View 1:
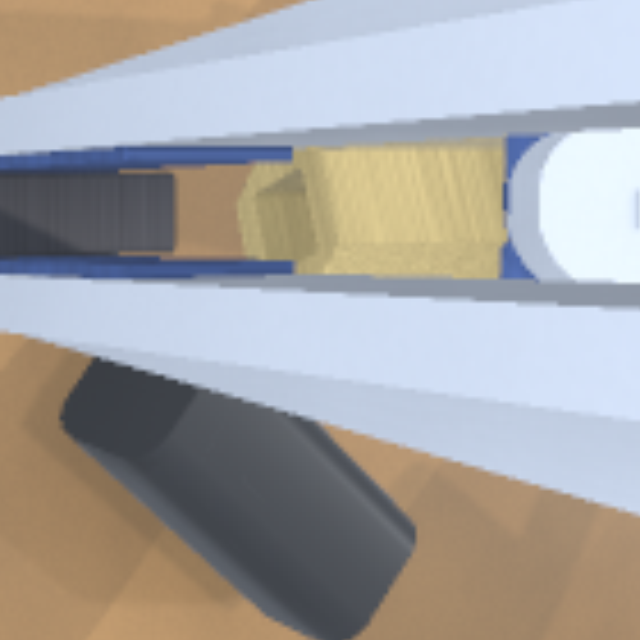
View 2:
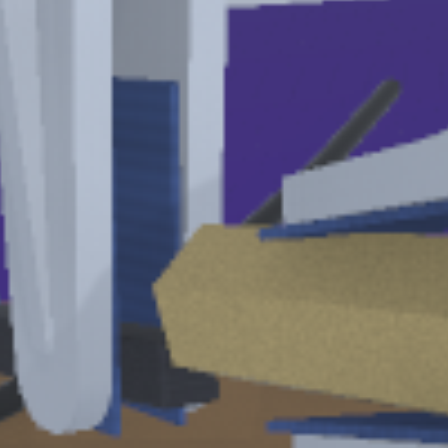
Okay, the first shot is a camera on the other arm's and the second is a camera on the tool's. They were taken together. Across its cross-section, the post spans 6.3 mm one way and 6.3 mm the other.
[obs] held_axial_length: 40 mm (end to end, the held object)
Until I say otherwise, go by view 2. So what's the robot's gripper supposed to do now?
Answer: Turn the held object 18 degrees counterclockwise, as seen from its tail end. Shift the held object 7 mm down in the image and 3 mm away from the camera. Then push it straight on.

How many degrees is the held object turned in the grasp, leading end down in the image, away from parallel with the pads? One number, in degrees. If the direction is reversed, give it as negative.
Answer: -6
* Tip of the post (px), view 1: (158, 212)
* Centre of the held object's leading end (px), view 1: (285, 222)
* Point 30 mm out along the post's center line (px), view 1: (474, 208)
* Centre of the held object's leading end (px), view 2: (219, 302)
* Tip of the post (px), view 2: (191, 372)
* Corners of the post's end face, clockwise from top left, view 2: (165, 347), (214, 339), (218, 396), (169, 405)
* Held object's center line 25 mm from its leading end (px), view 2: (398, 322)
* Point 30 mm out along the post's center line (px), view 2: (397, 408)
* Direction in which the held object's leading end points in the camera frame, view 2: [-0.53, -0.09, 0.84]
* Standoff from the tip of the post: 7 mm
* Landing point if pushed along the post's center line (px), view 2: (178, 297)
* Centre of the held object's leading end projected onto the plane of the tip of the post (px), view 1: (206, 223)
